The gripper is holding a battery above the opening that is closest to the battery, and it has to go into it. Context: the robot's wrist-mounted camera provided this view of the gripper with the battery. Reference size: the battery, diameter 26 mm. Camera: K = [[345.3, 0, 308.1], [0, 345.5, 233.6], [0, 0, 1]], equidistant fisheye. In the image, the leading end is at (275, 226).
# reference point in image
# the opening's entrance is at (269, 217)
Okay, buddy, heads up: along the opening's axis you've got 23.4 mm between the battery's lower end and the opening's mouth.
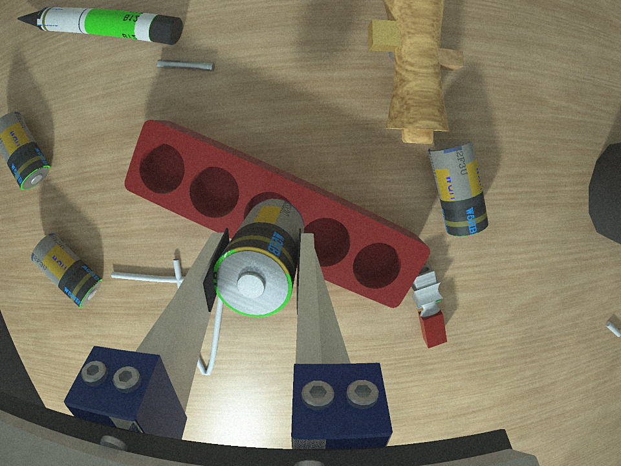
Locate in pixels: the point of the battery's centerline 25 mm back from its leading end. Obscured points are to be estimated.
(265, 250)
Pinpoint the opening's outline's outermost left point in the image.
(243, 217)
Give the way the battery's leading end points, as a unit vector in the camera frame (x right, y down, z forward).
[0.06, -0.38, 0.92]
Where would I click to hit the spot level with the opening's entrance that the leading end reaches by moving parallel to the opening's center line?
(279, 214)
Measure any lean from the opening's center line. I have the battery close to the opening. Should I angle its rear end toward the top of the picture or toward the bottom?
Top
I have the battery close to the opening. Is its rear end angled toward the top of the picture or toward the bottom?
Bottom
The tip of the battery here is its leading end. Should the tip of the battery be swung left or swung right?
It should be swung left.
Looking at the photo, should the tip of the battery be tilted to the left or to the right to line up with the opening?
To the left.
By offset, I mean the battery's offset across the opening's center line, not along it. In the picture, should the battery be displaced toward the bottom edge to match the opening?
Yes
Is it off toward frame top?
Yes
